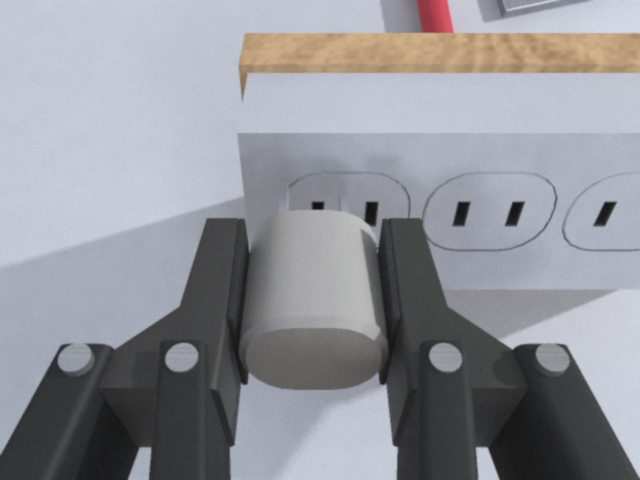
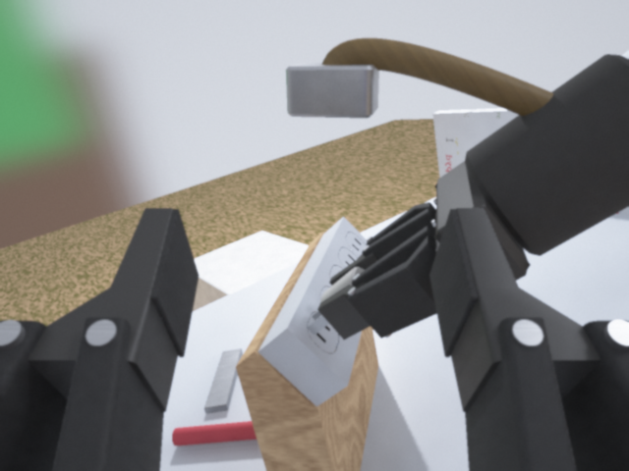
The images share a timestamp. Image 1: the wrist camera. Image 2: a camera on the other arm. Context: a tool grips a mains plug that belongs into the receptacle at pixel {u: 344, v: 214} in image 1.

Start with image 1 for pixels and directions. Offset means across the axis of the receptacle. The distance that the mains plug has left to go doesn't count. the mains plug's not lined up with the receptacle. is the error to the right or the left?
to the left

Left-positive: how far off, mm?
6.9 mm

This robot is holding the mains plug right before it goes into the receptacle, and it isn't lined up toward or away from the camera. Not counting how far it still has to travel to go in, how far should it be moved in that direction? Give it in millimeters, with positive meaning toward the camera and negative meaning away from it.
-10.0 mm

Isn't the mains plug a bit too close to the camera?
Yes

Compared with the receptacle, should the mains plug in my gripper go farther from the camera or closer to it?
It should go farther from the camera.
